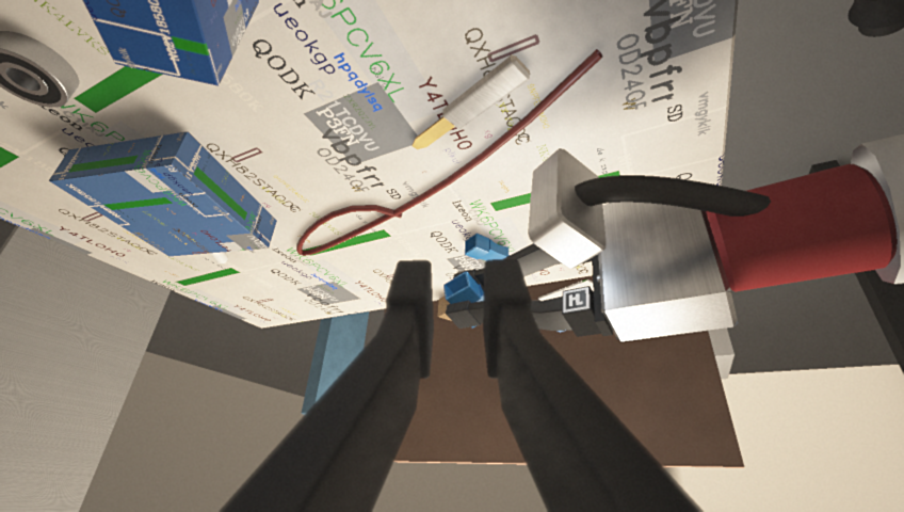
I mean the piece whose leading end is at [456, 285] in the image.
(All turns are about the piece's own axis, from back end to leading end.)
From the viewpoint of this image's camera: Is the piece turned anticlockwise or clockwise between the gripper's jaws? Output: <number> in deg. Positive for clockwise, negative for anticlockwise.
-20.4
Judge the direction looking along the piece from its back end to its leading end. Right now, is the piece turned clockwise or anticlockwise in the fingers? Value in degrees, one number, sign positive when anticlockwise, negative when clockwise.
-20.4
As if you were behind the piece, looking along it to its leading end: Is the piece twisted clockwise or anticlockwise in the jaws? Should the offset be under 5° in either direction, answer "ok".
clockwise
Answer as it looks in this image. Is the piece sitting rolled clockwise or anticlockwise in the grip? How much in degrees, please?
20.4° anticlockwise
